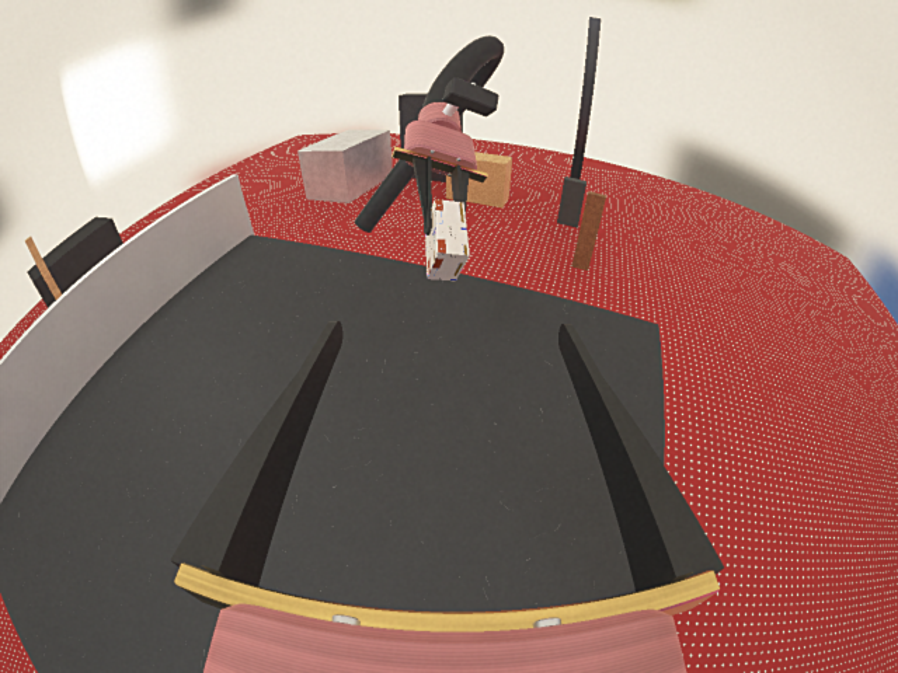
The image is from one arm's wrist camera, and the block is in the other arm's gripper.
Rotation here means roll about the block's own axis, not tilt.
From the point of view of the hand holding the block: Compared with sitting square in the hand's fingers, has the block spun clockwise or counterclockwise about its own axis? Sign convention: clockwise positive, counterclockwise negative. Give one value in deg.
+9

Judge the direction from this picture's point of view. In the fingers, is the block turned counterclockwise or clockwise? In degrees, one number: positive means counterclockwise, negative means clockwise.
+9

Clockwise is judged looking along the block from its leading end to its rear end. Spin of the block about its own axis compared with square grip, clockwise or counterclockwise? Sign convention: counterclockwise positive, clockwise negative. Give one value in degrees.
+9
